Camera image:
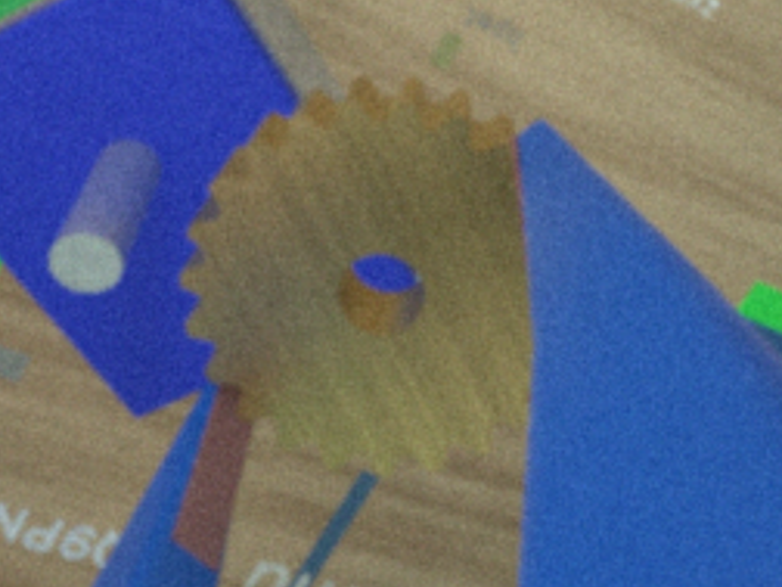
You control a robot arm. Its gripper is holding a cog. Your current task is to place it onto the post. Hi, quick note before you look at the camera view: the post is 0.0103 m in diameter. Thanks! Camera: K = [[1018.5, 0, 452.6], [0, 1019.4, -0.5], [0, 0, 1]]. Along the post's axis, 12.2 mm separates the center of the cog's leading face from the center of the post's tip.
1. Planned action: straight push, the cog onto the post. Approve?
Not yet. Tilt the cog's rear end 8° right and 10° away from the camera, pivoting on its leading end. Shift the cog 39.7 mm left and 20.8 mm away from the camera. Then guide it straight on.
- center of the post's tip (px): [85, 263]
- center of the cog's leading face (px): [389, 255]
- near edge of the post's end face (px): [91, 234]
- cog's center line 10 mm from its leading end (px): [382, 290]
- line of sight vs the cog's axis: 26°
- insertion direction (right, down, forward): [-0.05, -0.38, 0.92]
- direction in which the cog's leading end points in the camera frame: [0.03, -0.19, 0.98]
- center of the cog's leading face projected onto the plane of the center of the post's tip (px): [390, 202]
